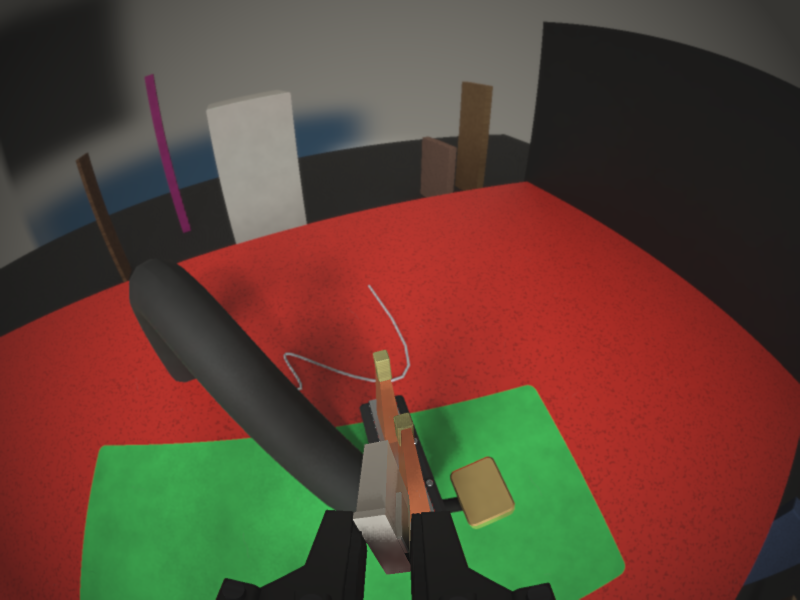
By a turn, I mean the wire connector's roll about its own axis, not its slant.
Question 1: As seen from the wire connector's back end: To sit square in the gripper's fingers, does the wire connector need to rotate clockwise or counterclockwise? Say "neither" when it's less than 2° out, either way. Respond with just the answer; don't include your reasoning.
clockwise
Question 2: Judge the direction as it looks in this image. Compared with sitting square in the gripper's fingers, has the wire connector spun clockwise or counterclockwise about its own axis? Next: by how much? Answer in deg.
counterclockwise, 15°
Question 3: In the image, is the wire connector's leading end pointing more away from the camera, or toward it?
away
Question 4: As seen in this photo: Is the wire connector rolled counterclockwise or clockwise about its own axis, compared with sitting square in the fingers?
counterclockwise
